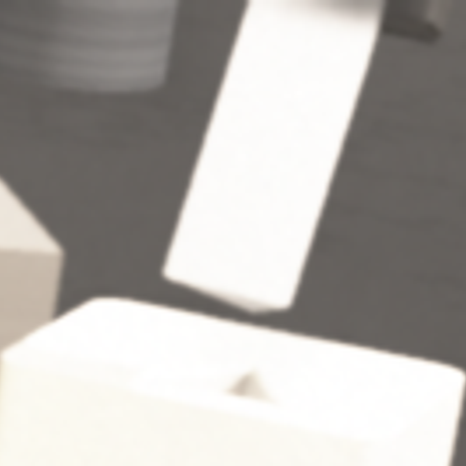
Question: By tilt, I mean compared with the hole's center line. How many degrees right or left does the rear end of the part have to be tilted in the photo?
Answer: 8° left.

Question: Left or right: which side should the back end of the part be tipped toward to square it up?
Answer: Left

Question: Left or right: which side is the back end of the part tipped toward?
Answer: Right

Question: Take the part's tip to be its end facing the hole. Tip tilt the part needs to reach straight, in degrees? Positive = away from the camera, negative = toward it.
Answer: +19°

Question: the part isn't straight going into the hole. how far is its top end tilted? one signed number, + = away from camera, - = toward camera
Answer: +19°

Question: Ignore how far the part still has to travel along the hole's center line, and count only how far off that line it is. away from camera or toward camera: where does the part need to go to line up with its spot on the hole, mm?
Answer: away from camera, 4.5 mm

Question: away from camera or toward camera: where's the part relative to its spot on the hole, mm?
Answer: toward camera, 4.5 mm
